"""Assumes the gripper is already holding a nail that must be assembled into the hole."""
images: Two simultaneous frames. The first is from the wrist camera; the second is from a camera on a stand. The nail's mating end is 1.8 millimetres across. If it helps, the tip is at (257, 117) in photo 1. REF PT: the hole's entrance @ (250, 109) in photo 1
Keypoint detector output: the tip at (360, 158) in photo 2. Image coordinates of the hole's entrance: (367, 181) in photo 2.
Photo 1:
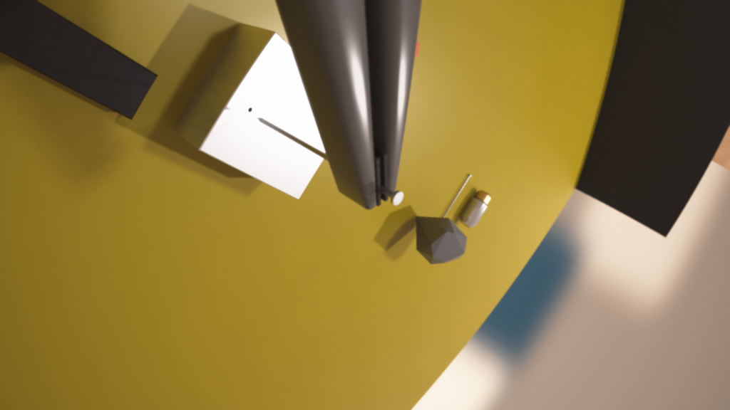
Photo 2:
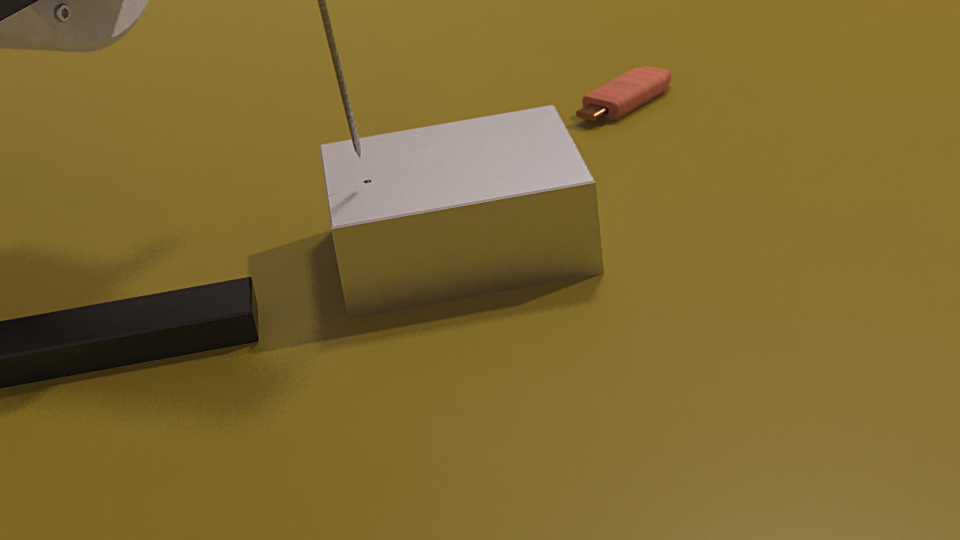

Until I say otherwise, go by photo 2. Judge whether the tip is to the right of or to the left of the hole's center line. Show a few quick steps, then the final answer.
Tip at (360, 158), hole at (367, 181)
Gap along the axis ≈ 7.6 mm
Pushed straight in, it lands at (364, 184)
Its miss has a component of 3.3 px to the left
Scale that way ≈ 3.83 px/mm
Offset = 3.3 / 3.83 = 0.9 mm
Answer: left
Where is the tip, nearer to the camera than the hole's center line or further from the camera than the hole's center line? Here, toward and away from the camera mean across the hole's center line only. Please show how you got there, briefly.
Photo 2: tip at (360, 158), hole at (367, 181)
Photo 1: tip at (257, 117), hole at (250, 109)
Let g be the gap along the axis, d the offset away from photo 2's camera, and s the offset to the right in photo 2
s ≈ -0.9 mm
In photo 2 it looks 6.3 mm out along the axis: 0.91 g + 0.41 d = 6.3
In photo 1 it looks 1.4 mm across the axis (down is positive): -1.0 d + 0.09 s = 1.4
Solving: g = 7.6 mm, d = -1.5 mm
Answer: nearer
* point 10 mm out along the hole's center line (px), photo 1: (264, 117)
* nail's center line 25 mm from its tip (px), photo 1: (295, 139)
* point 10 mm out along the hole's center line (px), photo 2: (361, 146)
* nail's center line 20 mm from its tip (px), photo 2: (342, 87)
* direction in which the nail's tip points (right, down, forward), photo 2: [0.18, 0.85, 0.49]
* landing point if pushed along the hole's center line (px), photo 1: (246, 112)
